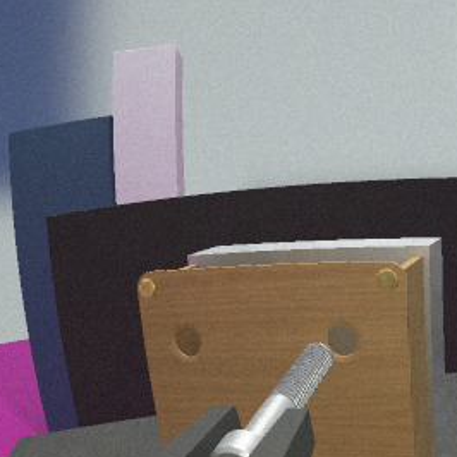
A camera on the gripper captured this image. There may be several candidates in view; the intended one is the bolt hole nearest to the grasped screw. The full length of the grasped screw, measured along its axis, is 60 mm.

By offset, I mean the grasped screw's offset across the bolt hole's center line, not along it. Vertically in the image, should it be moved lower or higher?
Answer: Higher
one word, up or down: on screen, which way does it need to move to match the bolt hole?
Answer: up
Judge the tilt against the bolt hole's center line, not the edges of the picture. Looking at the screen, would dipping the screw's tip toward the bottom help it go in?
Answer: Yes
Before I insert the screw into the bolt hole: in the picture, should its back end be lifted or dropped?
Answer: Lifted
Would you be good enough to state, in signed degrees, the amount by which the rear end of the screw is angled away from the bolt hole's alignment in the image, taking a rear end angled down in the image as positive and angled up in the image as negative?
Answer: +10.3°
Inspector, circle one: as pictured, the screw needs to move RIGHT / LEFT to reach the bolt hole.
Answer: Right
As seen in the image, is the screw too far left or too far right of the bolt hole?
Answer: Too far left
